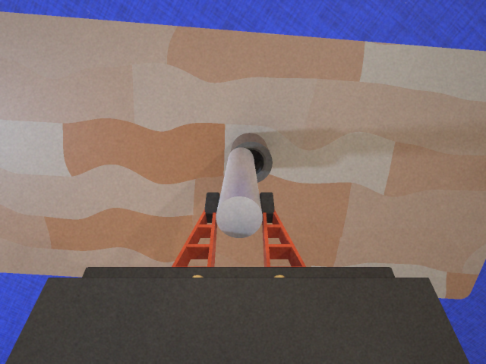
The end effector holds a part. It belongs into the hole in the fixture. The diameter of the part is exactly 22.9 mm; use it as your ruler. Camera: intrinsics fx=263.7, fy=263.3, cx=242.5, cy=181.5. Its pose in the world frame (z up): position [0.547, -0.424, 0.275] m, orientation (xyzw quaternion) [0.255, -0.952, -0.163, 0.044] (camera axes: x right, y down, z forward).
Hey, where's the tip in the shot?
(240,159)
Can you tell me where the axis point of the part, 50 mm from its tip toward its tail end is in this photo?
(240,177)
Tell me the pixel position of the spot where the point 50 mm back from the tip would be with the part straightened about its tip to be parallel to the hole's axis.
(240,177)
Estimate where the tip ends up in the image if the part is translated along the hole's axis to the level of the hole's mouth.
(240,159)
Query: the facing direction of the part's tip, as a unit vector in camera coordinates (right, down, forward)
[0.00, -0.33, 0.94]
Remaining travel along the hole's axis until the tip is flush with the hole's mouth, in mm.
Hard to tell from this far: probably 0 to 18 mm. A closer look would settle it.
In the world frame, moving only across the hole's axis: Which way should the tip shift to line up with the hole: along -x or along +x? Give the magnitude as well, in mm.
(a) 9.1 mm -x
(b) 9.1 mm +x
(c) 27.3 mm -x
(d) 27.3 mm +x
a
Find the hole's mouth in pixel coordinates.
(250,163)
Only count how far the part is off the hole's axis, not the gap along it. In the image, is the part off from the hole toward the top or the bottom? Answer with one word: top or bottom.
top
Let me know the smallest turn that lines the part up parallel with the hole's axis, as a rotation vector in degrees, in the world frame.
[0, 0, 0]
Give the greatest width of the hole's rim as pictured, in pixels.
27 px
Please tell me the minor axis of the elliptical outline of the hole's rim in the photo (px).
26 px
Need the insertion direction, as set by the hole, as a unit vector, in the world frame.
[0.00, 0.00, -1.00]
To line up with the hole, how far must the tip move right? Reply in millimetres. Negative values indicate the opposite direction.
8.7
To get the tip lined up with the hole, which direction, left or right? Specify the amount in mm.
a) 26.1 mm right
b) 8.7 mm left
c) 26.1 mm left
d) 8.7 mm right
d
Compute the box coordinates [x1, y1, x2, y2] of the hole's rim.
[237, 150, 264, 176]
